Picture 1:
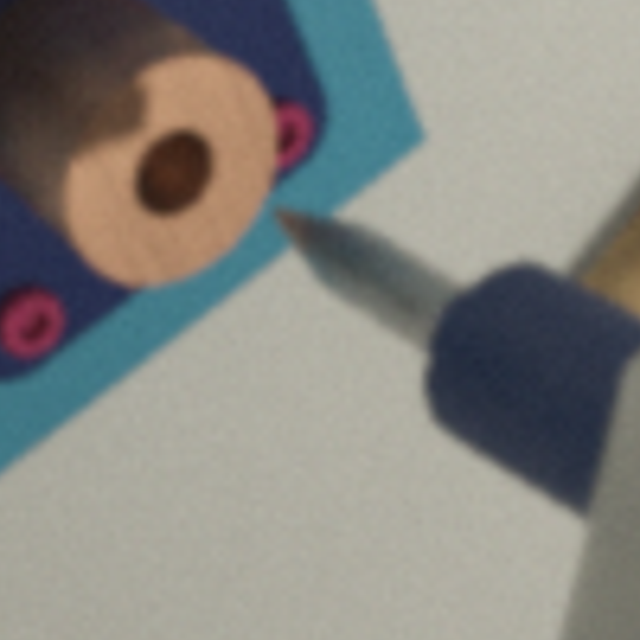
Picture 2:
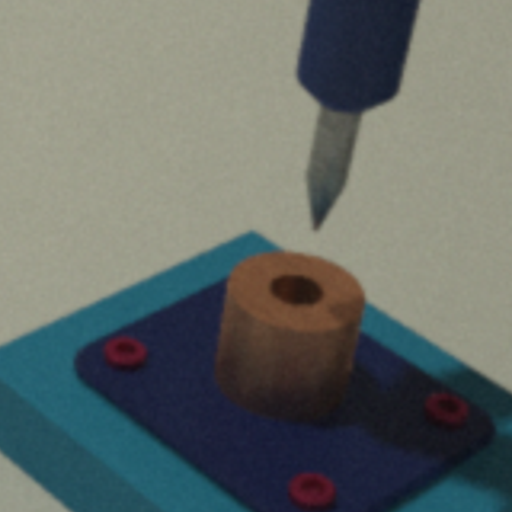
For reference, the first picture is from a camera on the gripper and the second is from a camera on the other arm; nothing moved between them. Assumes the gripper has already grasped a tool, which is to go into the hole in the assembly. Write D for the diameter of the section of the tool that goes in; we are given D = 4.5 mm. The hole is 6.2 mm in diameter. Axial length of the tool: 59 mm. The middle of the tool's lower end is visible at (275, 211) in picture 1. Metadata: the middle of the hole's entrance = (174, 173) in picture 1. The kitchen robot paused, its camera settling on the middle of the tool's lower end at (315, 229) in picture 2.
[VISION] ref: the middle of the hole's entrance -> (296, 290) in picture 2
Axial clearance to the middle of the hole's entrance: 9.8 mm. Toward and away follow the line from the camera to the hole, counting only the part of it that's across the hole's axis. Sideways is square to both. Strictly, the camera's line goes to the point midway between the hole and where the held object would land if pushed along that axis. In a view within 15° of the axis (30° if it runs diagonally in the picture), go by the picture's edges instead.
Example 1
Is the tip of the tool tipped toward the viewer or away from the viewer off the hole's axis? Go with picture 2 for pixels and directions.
away
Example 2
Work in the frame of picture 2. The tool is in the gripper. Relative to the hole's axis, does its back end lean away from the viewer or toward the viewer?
toward
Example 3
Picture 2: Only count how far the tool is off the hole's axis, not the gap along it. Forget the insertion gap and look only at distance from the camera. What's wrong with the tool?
Too close to the camera.
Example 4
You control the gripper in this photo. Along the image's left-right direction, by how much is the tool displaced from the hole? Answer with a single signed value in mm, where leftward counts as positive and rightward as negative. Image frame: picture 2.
-1 mm
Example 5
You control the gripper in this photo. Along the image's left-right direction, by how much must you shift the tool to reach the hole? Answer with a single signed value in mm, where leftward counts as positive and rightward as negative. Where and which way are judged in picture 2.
+1 mm
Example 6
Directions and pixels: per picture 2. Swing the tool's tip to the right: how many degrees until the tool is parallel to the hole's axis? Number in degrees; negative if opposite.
1
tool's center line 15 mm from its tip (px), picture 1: (448, 321)
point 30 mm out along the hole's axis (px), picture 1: (506, 418)
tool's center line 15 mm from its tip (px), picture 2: (340, 112)
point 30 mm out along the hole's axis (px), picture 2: (341, 52)
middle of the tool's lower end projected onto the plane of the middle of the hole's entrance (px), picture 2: (301, 302)
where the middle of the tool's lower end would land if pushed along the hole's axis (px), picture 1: (180, 138)
